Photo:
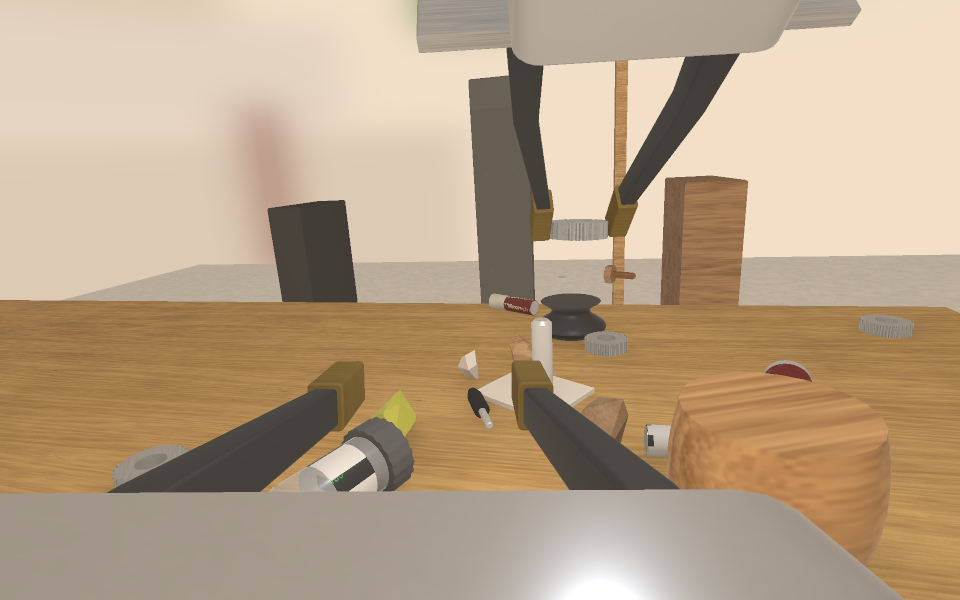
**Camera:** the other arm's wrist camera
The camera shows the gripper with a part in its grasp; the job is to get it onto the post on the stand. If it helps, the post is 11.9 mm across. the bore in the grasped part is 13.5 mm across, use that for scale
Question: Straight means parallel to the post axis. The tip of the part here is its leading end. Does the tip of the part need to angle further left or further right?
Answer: Further right

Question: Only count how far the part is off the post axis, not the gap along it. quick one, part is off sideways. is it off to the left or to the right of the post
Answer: to the right

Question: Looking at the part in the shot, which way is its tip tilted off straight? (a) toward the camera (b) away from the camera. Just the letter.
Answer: a

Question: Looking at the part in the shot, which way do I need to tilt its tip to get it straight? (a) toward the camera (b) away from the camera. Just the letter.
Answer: b

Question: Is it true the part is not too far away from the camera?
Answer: Yes

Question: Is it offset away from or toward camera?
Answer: Toward

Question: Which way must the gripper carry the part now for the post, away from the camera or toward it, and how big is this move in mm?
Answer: Away from the camera, 8.0 mm.
